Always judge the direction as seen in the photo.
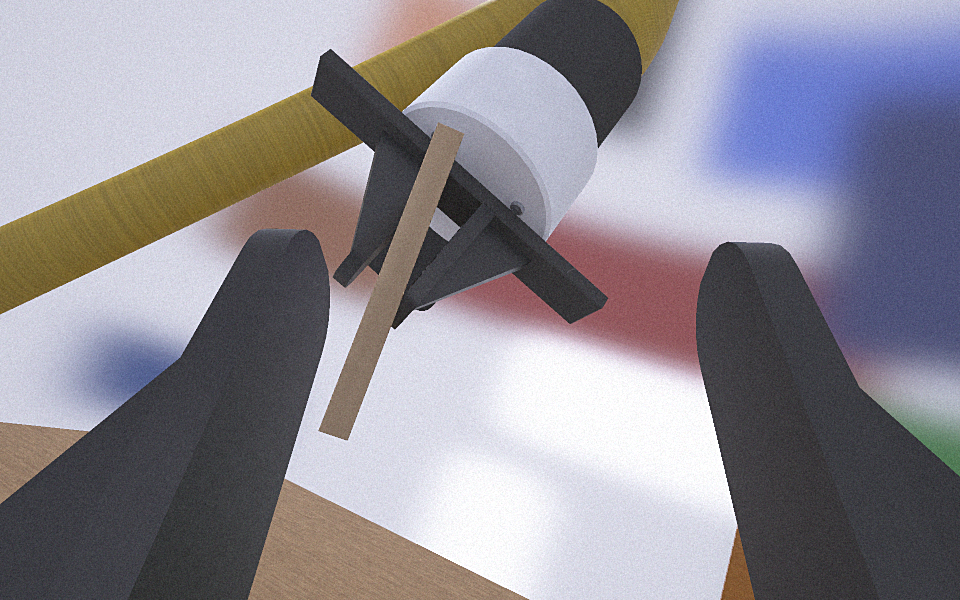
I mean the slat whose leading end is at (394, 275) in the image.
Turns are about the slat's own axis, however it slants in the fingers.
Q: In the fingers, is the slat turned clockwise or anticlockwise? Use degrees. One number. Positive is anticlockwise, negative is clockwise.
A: +20
